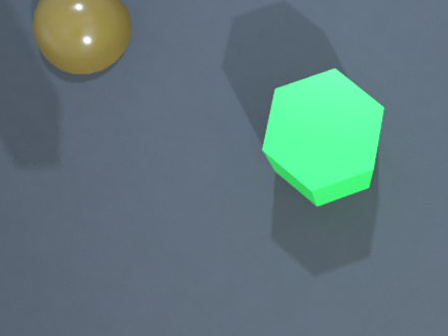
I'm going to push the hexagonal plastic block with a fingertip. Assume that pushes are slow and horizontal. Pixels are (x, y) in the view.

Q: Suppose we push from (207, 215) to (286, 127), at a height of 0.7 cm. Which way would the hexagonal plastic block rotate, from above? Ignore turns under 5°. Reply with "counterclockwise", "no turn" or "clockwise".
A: clockwise
